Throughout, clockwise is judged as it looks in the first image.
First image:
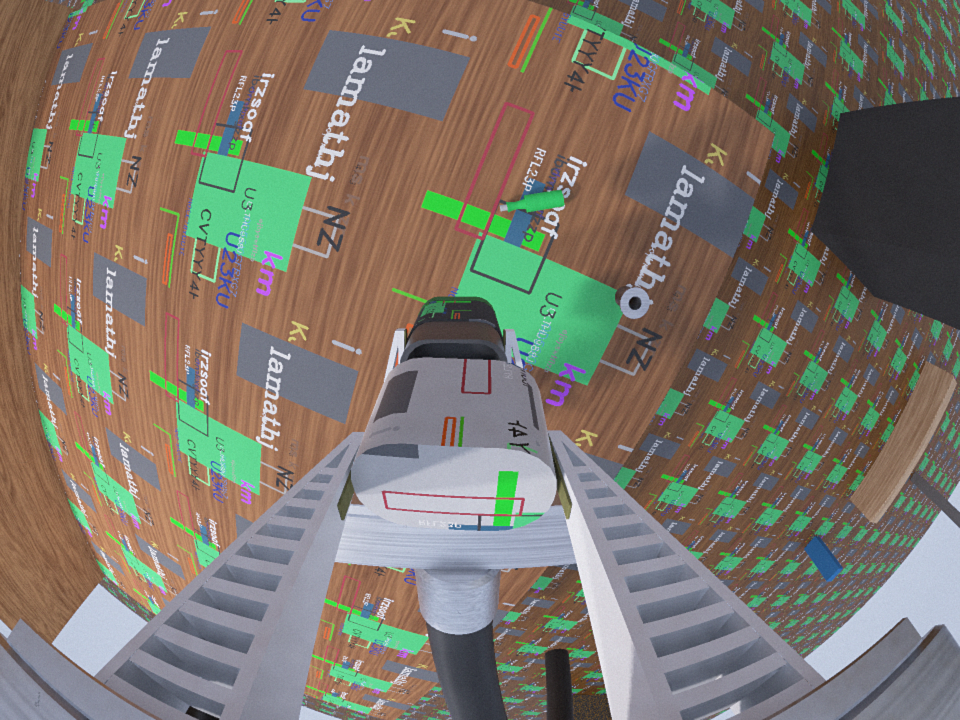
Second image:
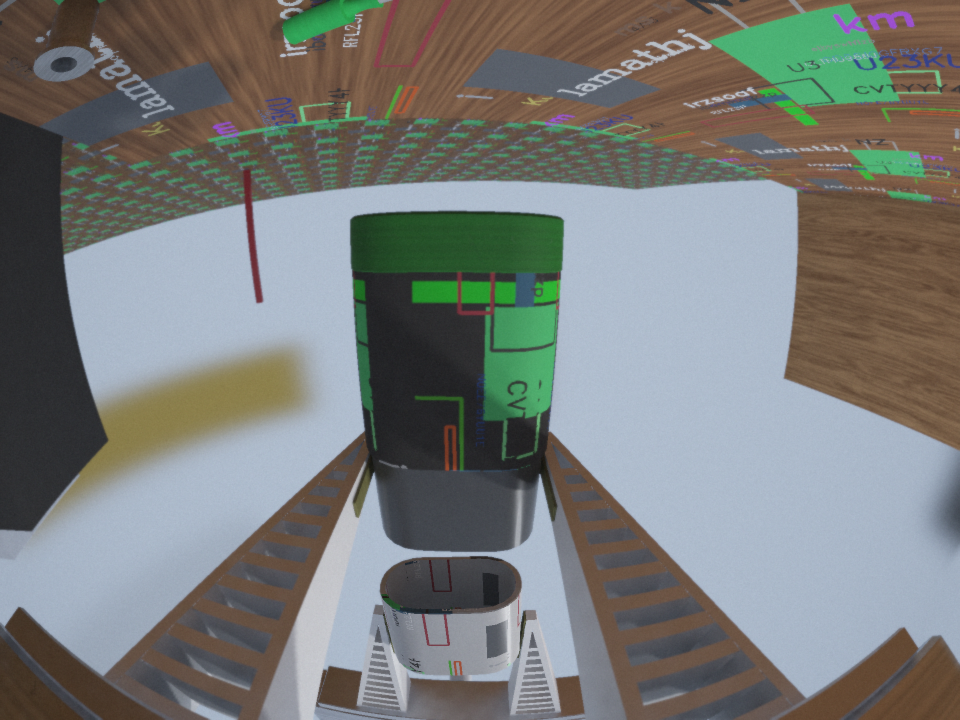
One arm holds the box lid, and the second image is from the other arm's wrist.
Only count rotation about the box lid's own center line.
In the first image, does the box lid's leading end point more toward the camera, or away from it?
away
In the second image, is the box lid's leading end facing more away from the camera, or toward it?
toward
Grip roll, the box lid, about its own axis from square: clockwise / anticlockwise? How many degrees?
clockwise, 2°
